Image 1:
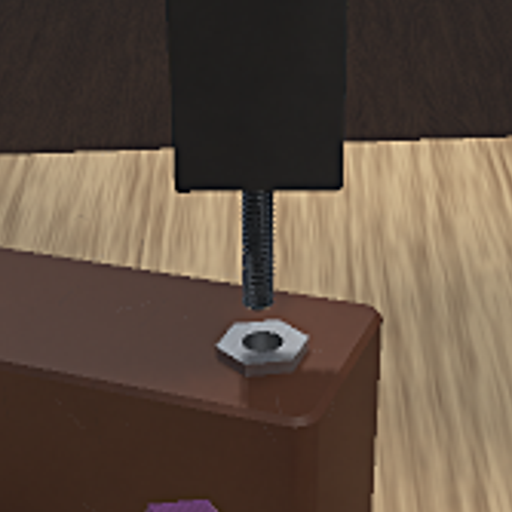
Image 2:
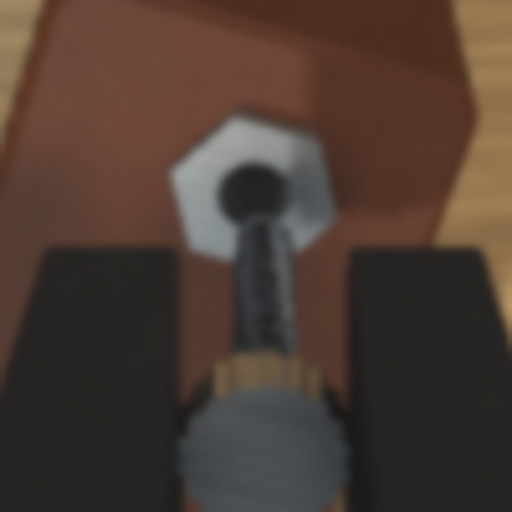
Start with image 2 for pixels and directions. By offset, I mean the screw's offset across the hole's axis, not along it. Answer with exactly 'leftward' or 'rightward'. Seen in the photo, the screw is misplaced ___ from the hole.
rightward
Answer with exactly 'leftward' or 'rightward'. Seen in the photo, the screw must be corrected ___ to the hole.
leftward
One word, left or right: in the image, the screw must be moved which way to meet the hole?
left
